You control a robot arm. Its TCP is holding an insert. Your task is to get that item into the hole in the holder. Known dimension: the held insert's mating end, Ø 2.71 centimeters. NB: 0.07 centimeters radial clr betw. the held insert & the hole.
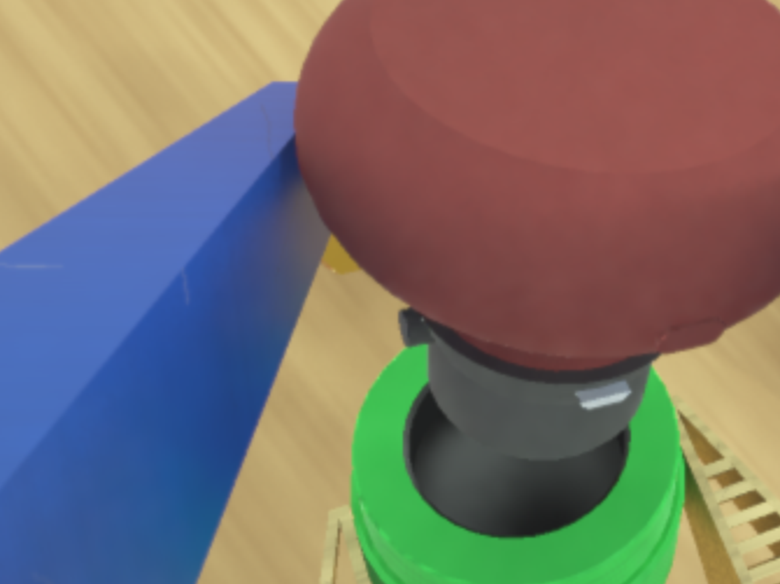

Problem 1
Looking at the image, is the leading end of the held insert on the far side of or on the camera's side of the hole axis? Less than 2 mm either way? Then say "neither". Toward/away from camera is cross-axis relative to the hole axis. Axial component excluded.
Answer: neither
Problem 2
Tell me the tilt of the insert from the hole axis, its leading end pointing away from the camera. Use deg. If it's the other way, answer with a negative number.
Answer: -4
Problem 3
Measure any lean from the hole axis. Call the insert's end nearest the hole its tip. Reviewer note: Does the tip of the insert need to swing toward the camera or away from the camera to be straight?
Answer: The tip needs to swing 4° away from the camera.
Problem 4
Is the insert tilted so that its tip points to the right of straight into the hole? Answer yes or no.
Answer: no
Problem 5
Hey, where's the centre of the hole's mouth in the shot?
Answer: (517, 433)
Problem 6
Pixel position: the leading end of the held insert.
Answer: (536, 372)
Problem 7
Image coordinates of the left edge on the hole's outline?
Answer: (407, 439)
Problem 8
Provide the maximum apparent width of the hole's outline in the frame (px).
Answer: 217 px
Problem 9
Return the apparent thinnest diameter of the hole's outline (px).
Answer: 186 px
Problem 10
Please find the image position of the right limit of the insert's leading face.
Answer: (638, 375)
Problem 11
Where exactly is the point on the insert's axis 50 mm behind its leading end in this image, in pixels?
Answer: (590, 36)
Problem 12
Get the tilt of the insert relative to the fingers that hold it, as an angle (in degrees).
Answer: 73°
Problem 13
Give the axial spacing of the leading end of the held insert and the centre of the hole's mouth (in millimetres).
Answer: 13 mm
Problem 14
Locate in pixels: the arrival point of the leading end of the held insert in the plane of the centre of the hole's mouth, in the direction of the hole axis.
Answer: (538, 427)
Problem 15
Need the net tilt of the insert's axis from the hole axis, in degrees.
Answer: 8°
